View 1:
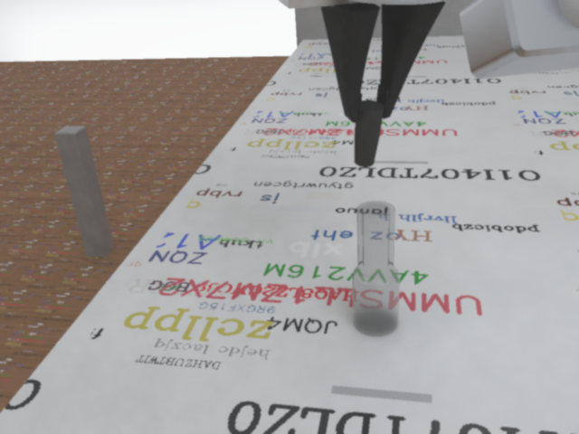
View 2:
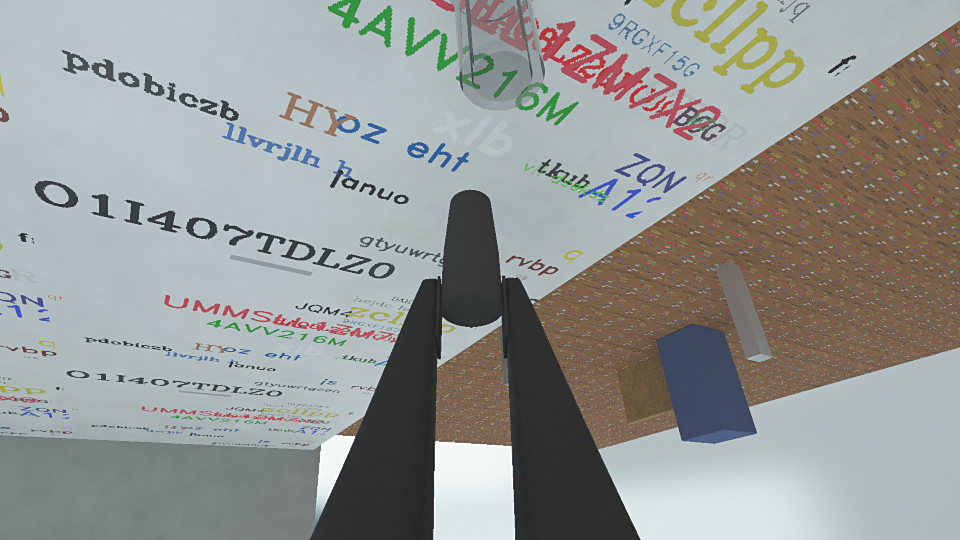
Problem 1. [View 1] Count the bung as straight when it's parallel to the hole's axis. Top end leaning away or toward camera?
toward

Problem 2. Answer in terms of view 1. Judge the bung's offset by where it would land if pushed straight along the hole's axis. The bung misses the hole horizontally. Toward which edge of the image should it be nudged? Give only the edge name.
right

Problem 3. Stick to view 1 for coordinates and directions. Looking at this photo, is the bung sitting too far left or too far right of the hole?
It's sitting too far left.

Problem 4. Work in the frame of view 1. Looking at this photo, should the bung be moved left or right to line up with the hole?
It should be moved right.

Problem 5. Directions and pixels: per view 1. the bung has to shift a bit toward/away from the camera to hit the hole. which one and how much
toward, 29.7 mm

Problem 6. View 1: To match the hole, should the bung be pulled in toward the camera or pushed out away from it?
Pulled in

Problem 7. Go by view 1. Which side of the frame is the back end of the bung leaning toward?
Right
